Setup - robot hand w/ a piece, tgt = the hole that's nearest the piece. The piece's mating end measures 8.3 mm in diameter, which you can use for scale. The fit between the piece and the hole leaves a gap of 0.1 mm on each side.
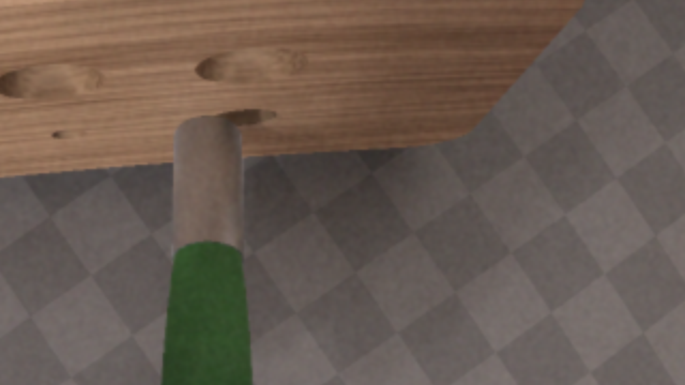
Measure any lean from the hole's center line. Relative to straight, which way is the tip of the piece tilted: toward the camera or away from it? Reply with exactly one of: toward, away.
away

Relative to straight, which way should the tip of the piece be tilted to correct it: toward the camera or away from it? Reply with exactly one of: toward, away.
toward

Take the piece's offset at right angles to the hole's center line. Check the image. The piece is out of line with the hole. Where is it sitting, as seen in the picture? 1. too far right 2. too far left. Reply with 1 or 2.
2

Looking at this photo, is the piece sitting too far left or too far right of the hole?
It's sitting too far left.

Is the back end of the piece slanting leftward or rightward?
It slants leftward.

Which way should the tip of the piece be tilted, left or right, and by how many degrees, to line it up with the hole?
Left, 4 degrees

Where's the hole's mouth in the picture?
(242, 120)

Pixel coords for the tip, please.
(207, 134)

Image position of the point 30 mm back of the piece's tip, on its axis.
(207, 358)

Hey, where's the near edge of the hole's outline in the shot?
(242, 110)

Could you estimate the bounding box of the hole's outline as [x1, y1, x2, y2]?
[208, 110, 277, 129]

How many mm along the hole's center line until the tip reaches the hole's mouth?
1.6 mm

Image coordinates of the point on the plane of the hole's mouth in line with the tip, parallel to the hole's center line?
(206, 122)

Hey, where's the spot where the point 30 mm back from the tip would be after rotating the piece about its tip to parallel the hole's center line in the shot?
(228, 380)

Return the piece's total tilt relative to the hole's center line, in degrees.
22 degrees
